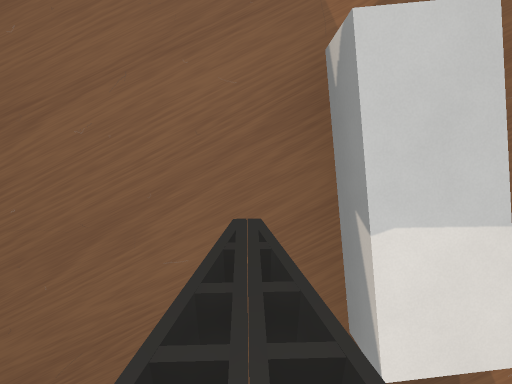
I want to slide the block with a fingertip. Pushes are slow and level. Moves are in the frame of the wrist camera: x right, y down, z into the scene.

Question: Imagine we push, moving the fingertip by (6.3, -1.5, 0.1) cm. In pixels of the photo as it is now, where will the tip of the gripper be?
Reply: (427, 195)

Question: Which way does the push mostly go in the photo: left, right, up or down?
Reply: right

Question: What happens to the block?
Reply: It slides along with almost no turn.

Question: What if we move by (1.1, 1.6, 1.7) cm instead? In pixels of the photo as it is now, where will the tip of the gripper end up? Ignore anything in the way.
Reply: (274, 271)

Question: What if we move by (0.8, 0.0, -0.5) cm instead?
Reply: (269, 239)

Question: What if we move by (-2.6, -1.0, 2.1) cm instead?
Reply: (186, 207)

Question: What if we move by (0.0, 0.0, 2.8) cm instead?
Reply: (249, 228)
